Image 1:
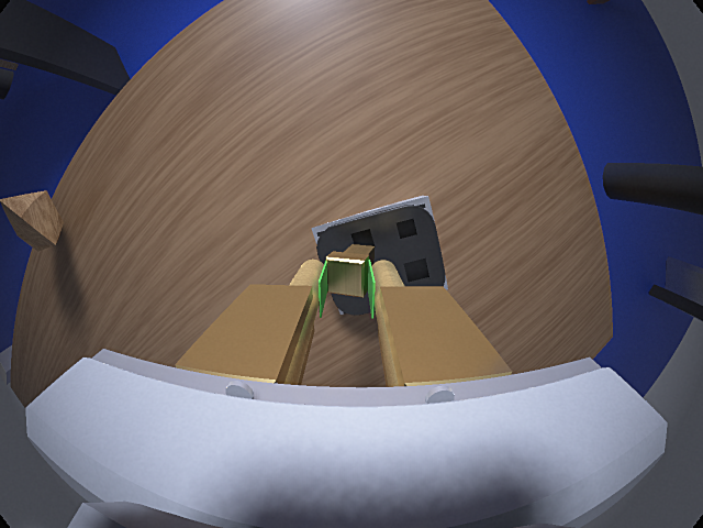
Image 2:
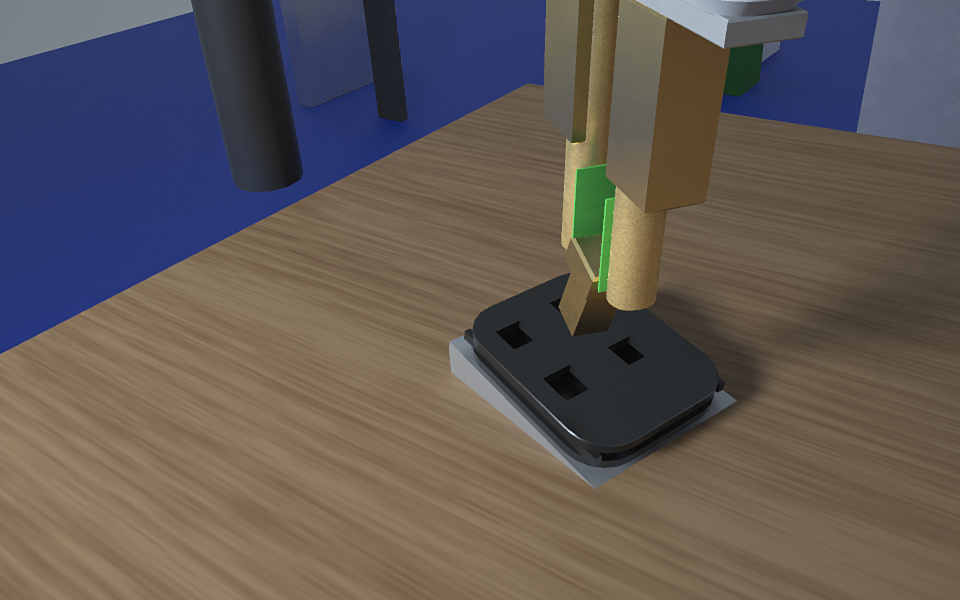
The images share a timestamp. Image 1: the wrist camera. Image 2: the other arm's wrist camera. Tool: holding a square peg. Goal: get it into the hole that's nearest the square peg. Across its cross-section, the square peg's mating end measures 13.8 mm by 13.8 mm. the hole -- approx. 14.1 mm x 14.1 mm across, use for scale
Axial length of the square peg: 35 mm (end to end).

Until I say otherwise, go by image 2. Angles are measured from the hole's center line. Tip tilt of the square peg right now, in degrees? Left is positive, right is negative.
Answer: +8°
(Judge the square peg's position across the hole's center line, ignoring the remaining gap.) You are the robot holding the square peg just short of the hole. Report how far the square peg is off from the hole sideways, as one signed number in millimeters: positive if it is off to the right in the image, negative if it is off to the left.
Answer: +1.4 mm
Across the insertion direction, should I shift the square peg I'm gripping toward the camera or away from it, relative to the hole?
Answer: I should shift it toward the camera.
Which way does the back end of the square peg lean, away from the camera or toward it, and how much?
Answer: Toward the camera, 9 degrees.
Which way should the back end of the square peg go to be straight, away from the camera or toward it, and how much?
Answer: Away from the camera, 9 degrees.
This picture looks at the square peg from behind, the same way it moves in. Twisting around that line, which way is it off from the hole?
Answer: Clockwise.
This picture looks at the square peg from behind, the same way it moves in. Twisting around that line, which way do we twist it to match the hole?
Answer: Counterclockwise.
